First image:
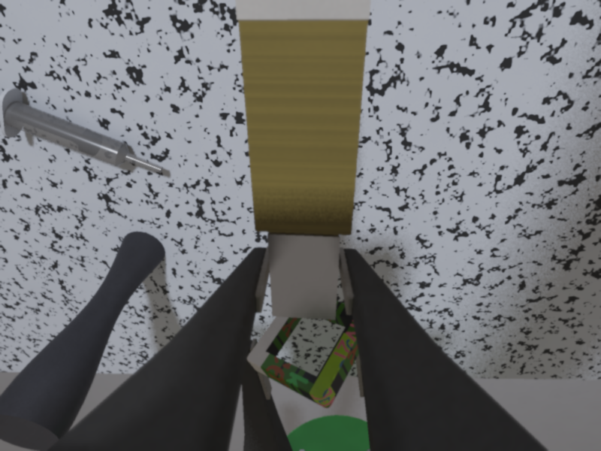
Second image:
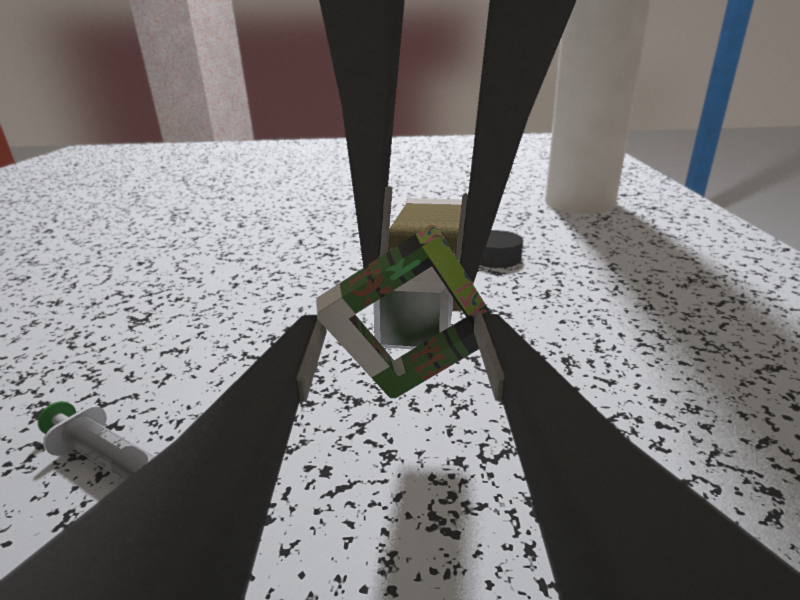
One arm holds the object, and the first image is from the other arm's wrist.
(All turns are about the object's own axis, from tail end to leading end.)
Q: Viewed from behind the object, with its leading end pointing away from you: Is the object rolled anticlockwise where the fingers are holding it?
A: Yes
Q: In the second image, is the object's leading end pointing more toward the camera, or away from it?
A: Away
